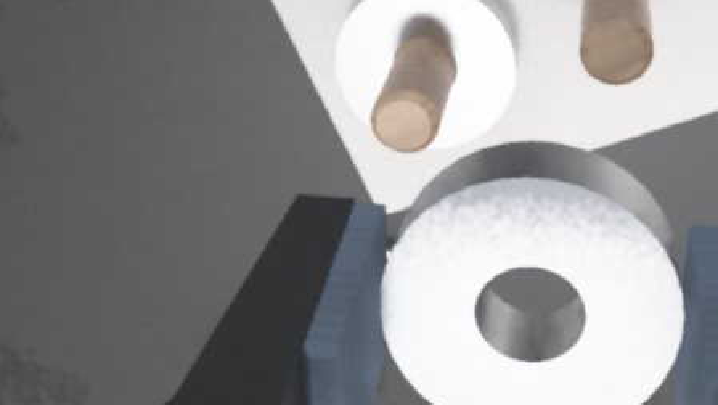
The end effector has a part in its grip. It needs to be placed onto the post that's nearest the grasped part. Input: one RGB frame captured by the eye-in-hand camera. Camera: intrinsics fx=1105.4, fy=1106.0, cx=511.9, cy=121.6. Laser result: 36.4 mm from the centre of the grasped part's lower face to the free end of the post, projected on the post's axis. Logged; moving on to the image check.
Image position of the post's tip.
(616, 54)

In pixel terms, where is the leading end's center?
(536, 268)

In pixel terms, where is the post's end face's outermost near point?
(618, 27)

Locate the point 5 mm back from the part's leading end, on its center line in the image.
(532, 300)

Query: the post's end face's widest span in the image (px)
58 px

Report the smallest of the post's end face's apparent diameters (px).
53 px

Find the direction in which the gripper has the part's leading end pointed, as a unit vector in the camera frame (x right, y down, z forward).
[0.08, -0.38, 0.92]

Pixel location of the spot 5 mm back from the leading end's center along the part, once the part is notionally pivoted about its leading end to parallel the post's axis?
(532, 303)

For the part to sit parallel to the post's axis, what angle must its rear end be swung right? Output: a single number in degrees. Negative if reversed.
0

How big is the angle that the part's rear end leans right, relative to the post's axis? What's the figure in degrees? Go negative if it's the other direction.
0

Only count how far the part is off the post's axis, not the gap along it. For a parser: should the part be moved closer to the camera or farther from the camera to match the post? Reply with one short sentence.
It should be moved closer to the camera.

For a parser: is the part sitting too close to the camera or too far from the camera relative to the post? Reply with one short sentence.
It is too far from the camera.

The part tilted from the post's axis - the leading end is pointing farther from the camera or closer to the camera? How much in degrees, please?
farther, 4°

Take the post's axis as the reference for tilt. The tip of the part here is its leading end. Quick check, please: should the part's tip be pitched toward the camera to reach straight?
Yes
